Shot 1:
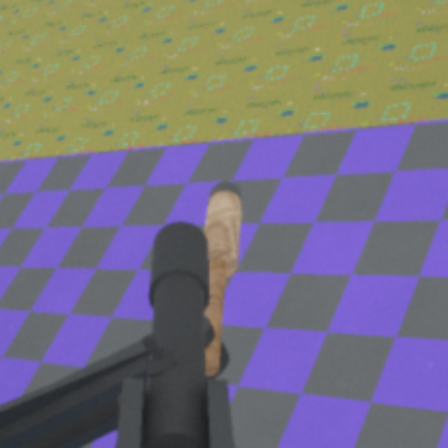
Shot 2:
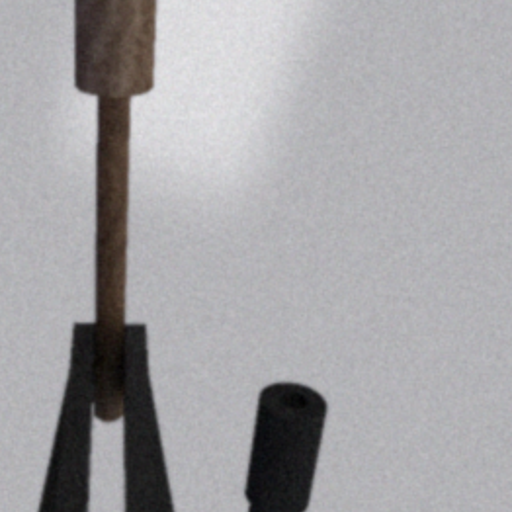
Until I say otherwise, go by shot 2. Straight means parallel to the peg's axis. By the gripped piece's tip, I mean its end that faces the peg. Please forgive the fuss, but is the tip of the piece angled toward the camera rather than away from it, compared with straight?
Yes
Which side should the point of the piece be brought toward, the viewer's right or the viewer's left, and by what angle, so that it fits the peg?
The viewer's left, 2°
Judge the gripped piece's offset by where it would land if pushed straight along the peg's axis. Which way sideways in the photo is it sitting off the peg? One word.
right
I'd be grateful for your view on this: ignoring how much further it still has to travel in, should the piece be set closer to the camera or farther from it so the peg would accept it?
closer
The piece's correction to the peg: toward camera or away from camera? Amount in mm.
Toward camera, 15.9 mm.
